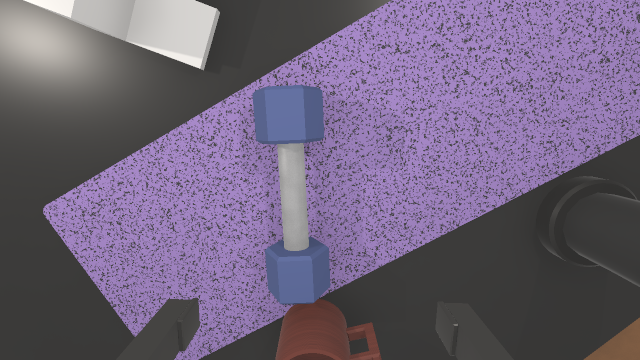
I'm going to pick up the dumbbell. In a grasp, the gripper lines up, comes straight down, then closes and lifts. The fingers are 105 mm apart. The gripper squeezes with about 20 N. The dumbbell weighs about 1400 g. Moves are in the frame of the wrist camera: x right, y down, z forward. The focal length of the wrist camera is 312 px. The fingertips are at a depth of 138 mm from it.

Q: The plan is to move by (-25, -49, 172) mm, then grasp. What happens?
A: It's held firmly, and lifts cleanly.

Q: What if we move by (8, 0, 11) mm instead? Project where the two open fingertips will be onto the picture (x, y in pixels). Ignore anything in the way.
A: (223, 302) and (443, 305)

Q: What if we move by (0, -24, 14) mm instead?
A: (210, 250) and (425, 253)

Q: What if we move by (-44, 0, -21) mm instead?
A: (62, 334) and (340, 338)

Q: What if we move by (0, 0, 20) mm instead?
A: (215, 294) and (421, 297)
